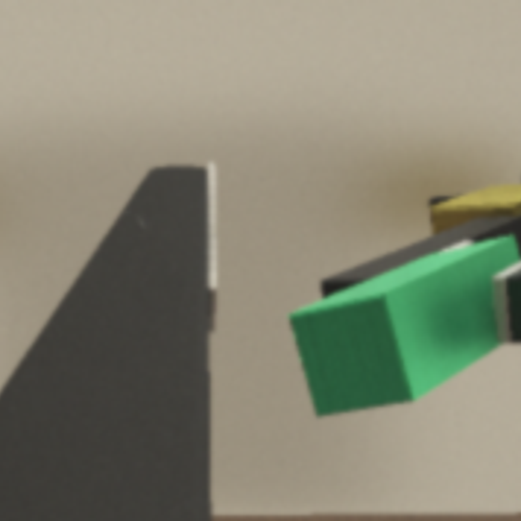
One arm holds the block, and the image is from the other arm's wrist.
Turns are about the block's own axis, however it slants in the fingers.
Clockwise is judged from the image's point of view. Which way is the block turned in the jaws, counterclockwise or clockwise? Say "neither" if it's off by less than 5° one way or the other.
Counterclockwise

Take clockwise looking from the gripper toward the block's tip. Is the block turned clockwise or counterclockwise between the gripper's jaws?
Clockwise
